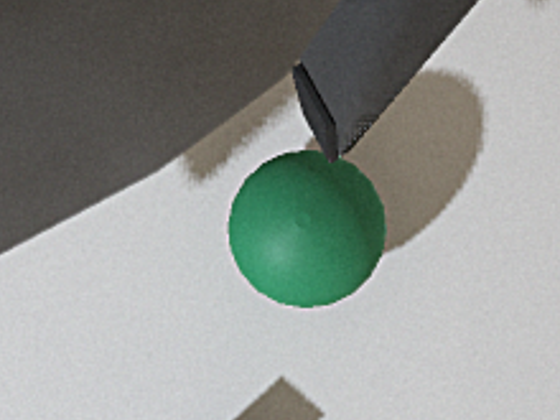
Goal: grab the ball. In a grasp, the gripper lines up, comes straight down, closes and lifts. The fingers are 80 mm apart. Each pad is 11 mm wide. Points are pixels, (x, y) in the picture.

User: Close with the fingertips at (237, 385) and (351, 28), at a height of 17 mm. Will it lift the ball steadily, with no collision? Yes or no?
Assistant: Yes
